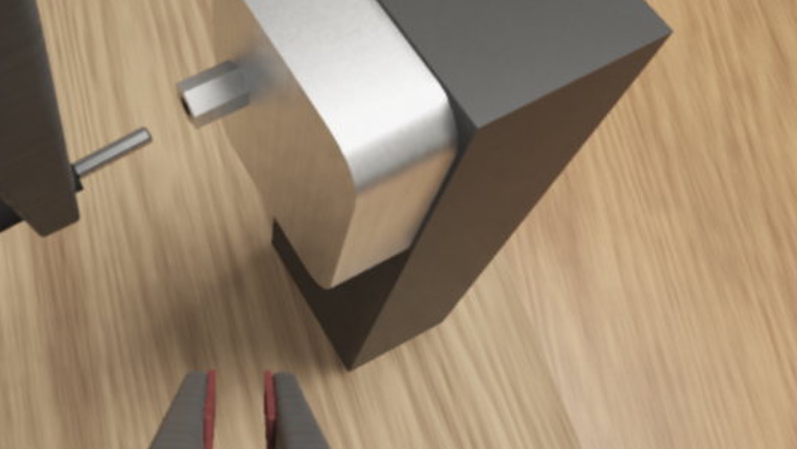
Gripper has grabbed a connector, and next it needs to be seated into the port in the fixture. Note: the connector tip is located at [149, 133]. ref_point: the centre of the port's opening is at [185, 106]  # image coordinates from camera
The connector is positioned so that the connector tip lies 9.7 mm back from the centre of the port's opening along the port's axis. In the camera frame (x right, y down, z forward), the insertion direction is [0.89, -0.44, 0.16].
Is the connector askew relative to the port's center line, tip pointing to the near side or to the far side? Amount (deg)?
near side, 6°

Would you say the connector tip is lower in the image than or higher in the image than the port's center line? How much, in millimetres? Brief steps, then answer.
Tip at [149, 133], port at [185, 106]
Gap along the axis ≈ 9.7 mm
Pushed straight in, it lands at [190, 114]
Its miss has a component of 9.1 px toward the bottom of the picture
Scale that way ≈ 4.68 px/mm
Offset = 9.1 / 4.68 = 1.9 mm
=> lower, 1.9 mm

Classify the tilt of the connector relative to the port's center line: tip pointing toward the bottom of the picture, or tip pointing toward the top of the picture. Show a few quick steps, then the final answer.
Tip at [149, 133]
30 mm back along its center line: [24, 198]
If it were straight, that would be at [19, 192]
The difference has a component of 7.3 px toward the bottom of the picture
At about 4.82 px/mm, that's 7.3 / 4.82 = 1.5 mm
Its rear end leans asin(1.5 / 30) = 3° that way, so its tip points toward the top of the picture
=> up
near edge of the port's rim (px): [187, 105]
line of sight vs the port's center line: 79°
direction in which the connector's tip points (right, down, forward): [0.88, -0.47, 0.06]
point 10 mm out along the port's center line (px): [144, 125]
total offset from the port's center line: 2.1 mm
